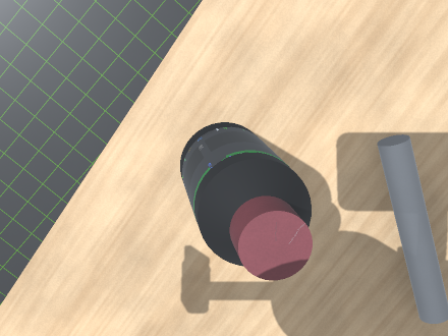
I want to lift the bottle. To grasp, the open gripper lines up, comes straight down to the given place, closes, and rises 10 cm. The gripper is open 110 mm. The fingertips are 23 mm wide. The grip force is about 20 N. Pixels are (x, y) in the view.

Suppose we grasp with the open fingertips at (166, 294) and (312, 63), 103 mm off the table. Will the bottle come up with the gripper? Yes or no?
No
